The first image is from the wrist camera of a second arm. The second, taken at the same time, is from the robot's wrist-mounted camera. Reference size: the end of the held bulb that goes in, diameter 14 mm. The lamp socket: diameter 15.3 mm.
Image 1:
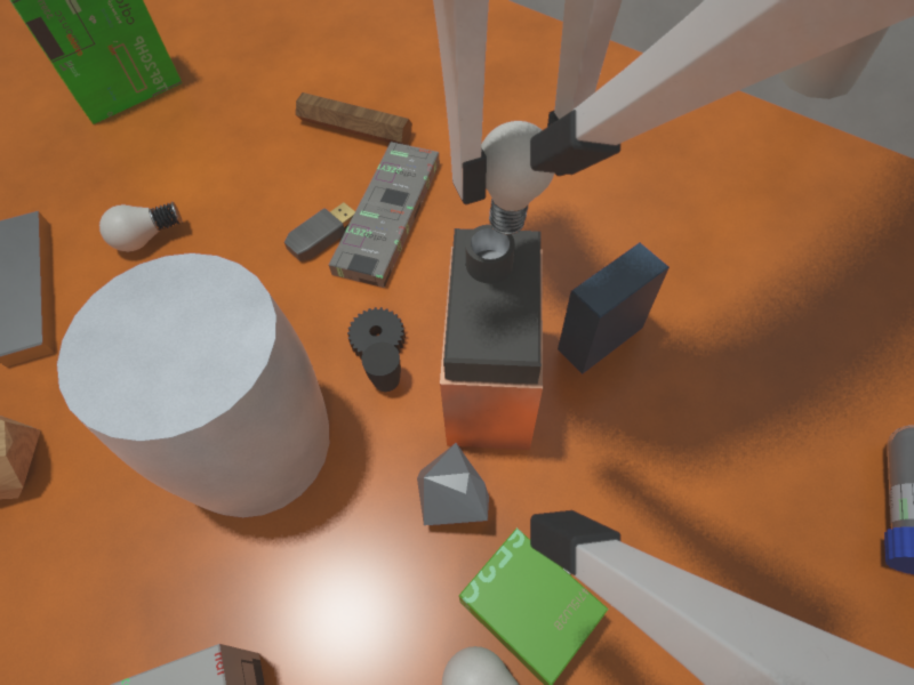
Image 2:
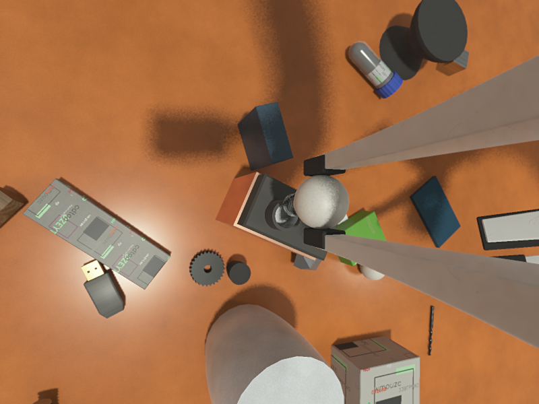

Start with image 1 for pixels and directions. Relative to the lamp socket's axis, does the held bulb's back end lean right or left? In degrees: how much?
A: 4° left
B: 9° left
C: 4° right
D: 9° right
C

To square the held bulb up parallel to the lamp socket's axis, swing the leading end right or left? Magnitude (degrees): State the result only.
right, 4°

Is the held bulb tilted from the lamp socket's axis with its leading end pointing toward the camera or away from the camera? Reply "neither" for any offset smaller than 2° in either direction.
neither

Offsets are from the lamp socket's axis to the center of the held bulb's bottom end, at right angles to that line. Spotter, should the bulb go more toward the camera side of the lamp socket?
Yes

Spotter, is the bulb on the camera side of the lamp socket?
No
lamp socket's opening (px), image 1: (490, 243)
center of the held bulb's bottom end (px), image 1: (506, 221)
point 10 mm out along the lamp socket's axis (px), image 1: (490, 226)
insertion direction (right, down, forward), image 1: [0.03, 0.50, 0.87]
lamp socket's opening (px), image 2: (286, 215)
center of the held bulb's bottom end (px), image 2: (293, 205)
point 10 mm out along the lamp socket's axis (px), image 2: (293, 216)
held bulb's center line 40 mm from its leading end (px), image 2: (332, 200)
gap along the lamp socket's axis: 9.8 mm
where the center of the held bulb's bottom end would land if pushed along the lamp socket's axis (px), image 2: (286, 205)
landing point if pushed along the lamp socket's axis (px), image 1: (505, 237)
